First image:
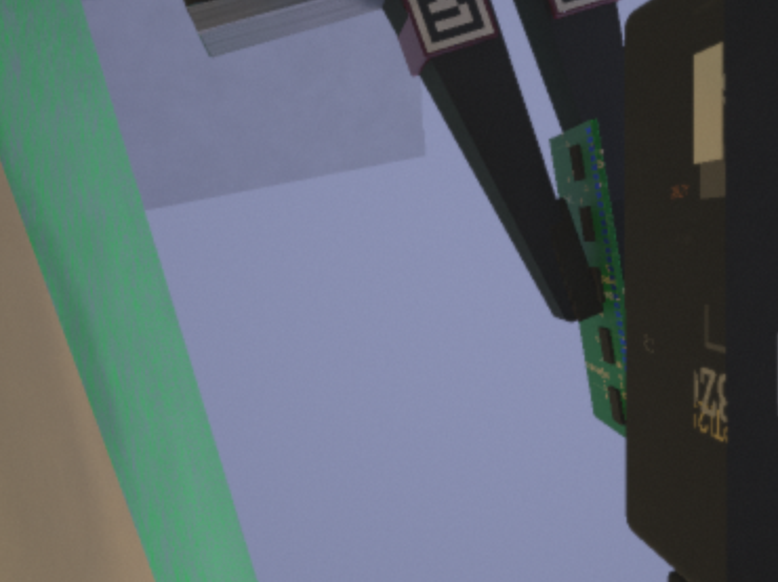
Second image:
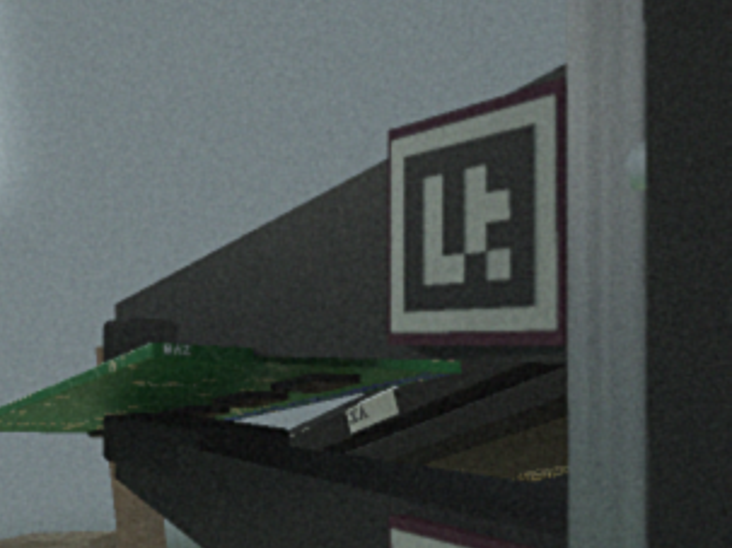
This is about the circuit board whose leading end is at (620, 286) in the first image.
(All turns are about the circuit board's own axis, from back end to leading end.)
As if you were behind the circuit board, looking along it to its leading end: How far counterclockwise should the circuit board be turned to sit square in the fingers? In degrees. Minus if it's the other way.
-11
